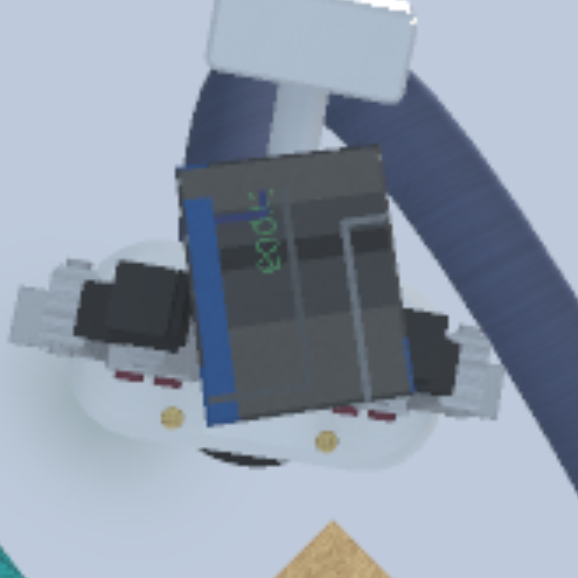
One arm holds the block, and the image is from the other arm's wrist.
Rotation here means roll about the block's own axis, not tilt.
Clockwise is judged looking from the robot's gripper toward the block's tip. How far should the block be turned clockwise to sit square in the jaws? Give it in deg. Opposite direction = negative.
-18
